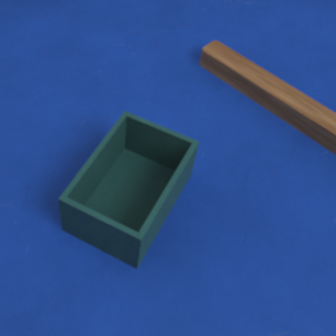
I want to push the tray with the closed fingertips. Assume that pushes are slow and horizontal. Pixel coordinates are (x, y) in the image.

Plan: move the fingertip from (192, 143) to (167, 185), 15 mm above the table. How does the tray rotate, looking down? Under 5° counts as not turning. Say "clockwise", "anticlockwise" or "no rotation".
clockwise
